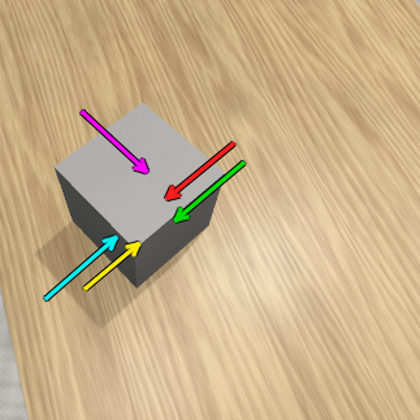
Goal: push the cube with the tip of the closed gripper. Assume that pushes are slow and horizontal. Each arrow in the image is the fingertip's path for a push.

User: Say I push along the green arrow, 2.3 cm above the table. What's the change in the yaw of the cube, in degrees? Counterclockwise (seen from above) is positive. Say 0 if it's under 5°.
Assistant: -37
